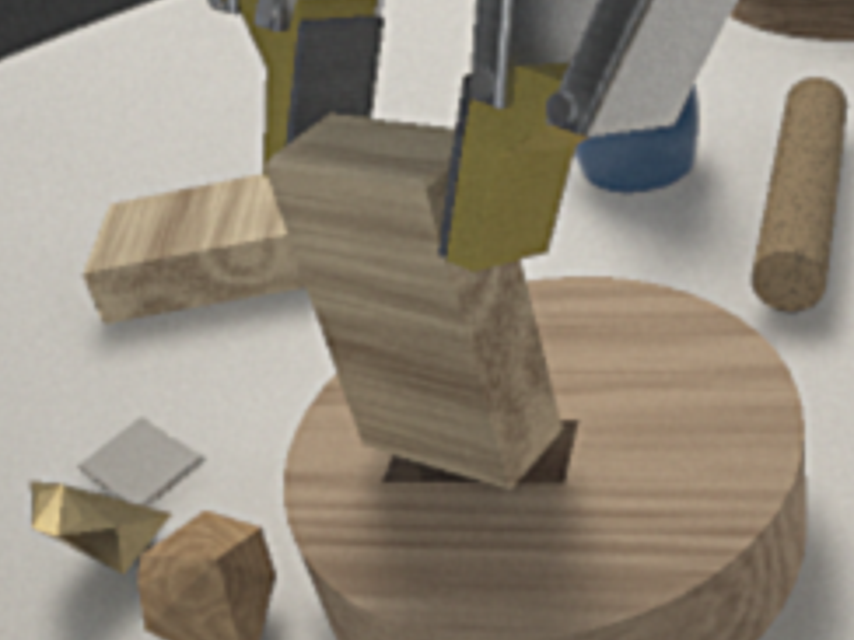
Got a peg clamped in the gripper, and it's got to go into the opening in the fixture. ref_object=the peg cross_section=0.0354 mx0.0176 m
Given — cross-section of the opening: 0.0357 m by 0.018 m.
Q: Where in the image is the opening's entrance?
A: [481, 450]

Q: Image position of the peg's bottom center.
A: [461, 440]

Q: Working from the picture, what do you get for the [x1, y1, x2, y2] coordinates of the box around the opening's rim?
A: [382, 418, 579, 484]

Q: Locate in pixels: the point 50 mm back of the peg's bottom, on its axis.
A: [393, 216]

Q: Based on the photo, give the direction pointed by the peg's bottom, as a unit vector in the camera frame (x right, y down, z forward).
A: [0.13, 0.73, 0.67]

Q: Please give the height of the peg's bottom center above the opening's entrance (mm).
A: 4 mm

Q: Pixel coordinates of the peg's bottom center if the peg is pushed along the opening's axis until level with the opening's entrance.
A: [465, 456]

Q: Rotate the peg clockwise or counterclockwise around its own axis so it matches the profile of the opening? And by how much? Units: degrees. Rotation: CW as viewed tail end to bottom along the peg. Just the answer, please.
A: Counterclockwise, 22.6°

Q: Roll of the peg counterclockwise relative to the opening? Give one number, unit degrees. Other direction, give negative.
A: -22.6

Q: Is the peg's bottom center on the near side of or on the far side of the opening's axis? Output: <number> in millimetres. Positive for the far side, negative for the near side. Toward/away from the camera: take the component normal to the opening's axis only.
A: -1

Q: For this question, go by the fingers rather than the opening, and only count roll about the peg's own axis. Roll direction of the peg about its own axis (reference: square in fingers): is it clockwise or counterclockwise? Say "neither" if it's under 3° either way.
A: Counterclockwise

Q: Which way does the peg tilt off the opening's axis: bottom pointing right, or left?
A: Right

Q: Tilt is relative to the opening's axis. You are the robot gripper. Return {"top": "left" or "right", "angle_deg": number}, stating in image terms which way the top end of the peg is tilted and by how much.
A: {"top": "left", "angle_deg": 2.2}

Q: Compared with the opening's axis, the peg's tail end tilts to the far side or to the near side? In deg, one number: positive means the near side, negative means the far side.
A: -2.8
